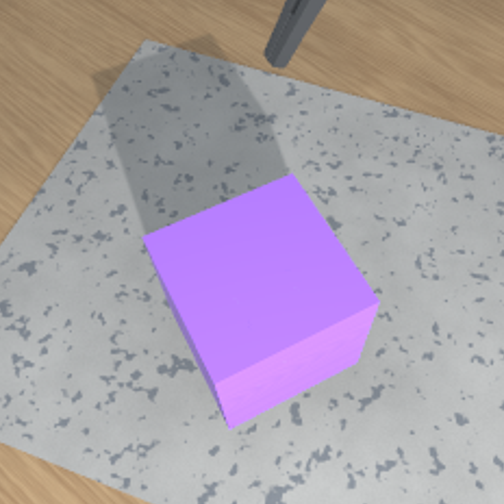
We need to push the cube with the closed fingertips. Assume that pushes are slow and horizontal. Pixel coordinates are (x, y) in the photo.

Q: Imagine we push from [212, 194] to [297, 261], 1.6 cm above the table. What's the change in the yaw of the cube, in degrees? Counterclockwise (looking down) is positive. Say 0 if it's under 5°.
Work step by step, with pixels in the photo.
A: In the photo, it goes mostly right.
The center of mass is at [260, 306]. Projected to the push's height, it's at [261, 320].
The push's line passes above the center of mass.
Pushing right, above the center of mass, turns it clockwise.
Answer: -19
